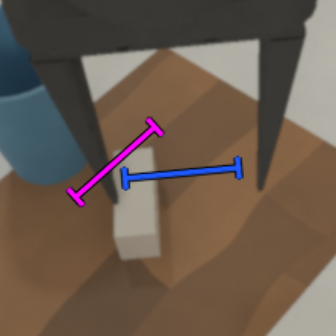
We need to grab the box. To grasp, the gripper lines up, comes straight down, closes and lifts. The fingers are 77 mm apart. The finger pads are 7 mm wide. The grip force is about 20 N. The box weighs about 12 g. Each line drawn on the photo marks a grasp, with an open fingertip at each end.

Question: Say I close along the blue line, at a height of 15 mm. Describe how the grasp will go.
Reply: A finger hits the box on the way in.
